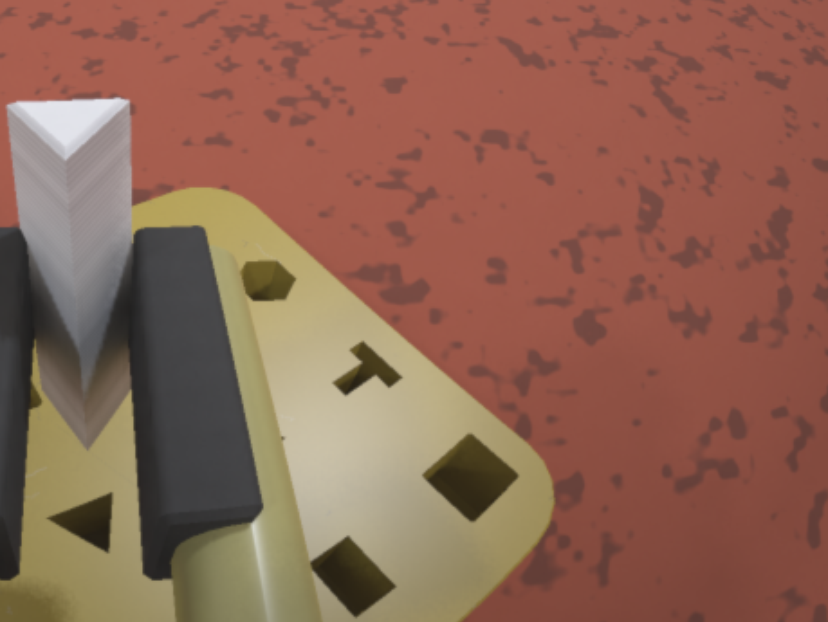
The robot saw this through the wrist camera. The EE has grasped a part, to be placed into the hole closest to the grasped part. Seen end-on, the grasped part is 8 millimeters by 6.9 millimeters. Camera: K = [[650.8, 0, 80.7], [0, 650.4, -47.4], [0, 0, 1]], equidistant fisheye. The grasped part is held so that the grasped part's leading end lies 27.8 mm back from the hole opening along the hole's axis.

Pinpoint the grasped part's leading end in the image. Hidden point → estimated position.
(87, 411)

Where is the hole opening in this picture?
(89, 521)

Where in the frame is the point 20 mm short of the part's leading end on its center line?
(75, 243)

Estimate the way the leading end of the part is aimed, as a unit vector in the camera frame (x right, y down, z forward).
[0.05, 0.97, 0.24]

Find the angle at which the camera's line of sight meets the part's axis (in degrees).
36

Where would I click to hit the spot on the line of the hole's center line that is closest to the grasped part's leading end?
(90, 416)

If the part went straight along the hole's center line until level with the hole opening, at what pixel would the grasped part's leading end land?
(87, 517)

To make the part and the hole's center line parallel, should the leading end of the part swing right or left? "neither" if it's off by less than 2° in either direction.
left

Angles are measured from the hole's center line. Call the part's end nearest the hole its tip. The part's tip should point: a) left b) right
a

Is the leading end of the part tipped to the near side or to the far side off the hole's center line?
near side

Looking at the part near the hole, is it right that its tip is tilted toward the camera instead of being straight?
Yes

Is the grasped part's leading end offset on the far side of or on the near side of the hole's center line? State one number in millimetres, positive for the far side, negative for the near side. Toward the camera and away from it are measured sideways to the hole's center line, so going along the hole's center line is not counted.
0.6

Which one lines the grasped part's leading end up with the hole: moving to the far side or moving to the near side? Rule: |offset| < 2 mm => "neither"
neither

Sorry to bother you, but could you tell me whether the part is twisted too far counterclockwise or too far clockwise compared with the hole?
Clockwise

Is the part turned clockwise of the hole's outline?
Yes.

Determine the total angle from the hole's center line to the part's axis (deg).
6
